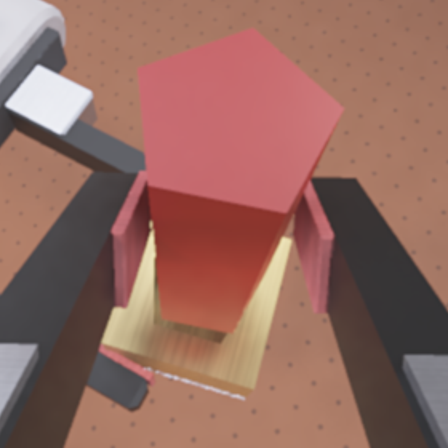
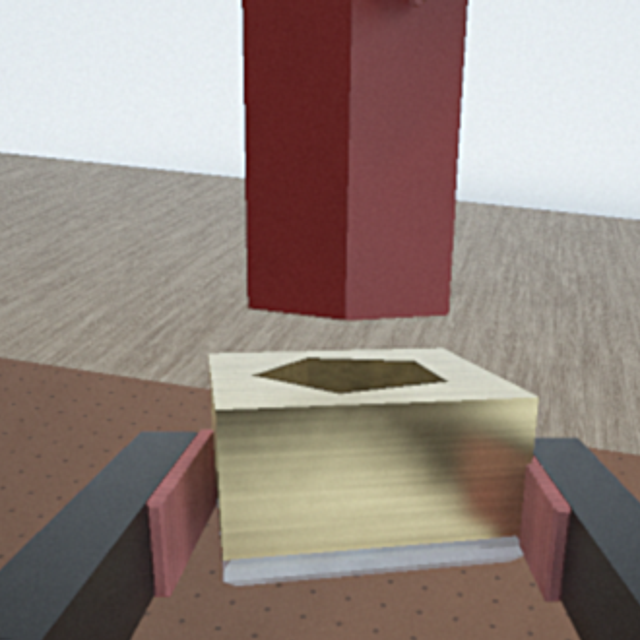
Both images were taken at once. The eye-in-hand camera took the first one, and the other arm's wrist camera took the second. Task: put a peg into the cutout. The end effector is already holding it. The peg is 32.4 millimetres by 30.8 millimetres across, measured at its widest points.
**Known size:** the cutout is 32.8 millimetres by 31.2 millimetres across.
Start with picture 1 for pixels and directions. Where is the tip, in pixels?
[206, 278]
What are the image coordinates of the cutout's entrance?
[200, 289]
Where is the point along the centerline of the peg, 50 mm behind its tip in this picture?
[218, 211]
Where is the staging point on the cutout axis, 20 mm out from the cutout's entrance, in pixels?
[204, 268]
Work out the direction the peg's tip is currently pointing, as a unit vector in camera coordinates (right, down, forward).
[-0.05, 0.38, 0.92]
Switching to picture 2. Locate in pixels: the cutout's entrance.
[352, 372]
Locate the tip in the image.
[349, 308]
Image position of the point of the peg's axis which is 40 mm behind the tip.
[355, 37]
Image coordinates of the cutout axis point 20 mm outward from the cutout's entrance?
[353, 249]
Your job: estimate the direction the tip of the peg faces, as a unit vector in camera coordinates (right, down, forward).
[-0.03, 0.95, 0.31]
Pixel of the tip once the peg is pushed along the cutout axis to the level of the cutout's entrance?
[348, 371]
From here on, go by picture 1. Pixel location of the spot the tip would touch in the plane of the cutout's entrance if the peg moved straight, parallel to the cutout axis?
[205, 289]
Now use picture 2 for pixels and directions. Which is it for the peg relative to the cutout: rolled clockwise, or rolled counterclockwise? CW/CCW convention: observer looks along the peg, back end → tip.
Counterclockwise
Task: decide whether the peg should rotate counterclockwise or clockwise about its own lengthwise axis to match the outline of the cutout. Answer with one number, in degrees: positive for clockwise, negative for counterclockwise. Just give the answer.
5
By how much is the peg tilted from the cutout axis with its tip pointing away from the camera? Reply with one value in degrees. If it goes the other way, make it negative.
0
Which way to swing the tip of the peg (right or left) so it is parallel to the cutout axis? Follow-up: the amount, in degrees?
Right, 1°
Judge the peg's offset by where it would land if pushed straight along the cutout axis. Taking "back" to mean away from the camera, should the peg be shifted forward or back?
forward
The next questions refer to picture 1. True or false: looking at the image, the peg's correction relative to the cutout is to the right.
False
